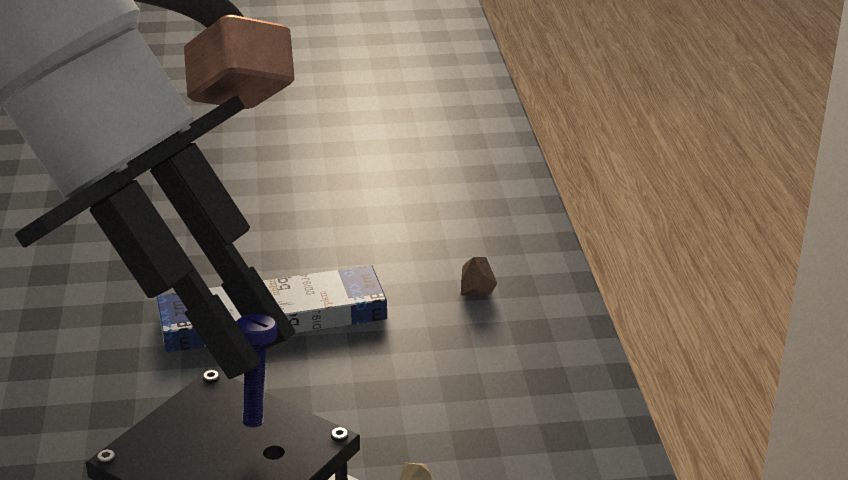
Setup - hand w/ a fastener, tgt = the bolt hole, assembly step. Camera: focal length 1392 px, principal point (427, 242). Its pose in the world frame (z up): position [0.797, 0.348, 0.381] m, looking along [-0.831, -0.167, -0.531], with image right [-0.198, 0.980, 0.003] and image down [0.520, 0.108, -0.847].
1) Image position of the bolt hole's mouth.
(273, 452)

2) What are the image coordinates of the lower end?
(252, 422)

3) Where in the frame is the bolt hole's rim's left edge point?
(262, 453)

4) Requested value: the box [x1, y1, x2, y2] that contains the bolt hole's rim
[262, 445, 284, 459]

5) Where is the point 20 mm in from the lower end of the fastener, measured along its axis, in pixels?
(254, 376)

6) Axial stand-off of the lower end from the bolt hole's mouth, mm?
10.7 mm

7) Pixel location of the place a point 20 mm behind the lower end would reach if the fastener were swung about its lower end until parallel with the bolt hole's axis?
(249, 380)

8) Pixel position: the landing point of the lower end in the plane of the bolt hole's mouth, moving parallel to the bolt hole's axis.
(254, 444)

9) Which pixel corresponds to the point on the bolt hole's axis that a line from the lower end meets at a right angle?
(272, 430)

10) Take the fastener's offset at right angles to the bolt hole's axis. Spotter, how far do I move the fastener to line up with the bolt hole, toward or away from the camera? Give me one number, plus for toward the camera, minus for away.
+5.7 mm

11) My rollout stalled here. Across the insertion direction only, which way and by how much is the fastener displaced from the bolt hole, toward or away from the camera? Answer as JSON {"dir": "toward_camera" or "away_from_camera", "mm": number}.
{"dir": "away_from_camera", "mm": 5.7}

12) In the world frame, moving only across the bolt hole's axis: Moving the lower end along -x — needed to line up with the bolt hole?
no

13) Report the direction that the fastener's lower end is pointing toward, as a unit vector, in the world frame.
[0.15, -0.05, -0.99]

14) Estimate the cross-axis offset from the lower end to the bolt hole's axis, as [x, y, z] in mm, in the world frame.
[3.0, 8.5, 0.0]

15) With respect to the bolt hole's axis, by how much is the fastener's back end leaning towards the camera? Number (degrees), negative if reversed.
-7

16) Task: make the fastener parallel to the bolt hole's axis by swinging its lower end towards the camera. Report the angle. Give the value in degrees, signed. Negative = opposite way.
-7

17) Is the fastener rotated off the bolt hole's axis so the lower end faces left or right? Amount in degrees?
6° left

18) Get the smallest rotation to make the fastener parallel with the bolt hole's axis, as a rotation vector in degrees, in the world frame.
[3, 9, 0]

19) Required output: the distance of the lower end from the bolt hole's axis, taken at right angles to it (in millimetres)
9.0
